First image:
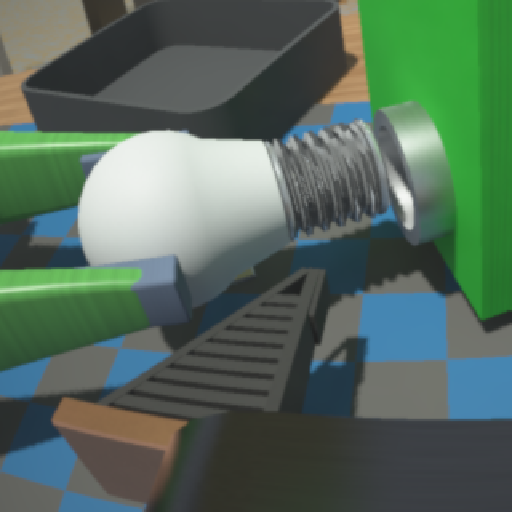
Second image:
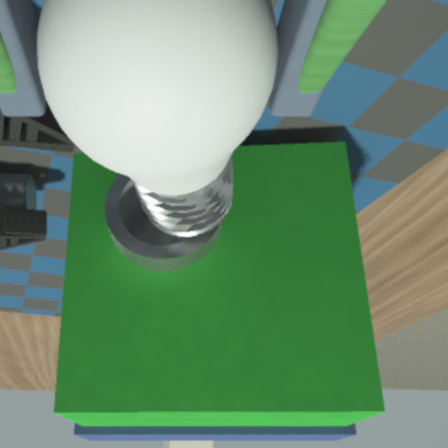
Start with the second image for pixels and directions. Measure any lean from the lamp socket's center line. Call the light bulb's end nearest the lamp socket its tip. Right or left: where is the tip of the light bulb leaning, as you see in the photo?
right
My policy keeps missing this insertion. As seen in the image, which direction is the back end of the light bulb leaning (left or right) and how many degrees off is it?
Left, 5 degrees
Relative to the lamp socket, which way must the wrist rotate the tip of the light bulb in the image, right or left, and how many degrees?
Left, 5 degrees
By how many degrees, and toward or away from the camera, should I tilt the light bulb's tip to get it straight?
3 degrees, toward the camera.
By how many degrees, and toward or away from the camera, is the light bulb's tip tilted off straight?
3 degrees, away from the camera.
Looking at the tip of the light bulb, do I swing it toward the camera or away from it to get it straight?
Toward
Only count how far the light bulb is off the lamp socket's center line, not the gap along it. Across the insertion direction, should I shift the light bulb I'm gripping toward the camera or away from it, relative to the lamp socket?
I should shift it away from the camera.
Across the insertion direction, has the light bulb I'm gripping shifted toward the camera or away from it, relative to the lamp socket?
It has shifted toward the camera.
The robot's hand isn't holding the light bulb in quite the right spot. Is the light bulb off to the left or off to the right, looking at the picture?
It's off to the right.
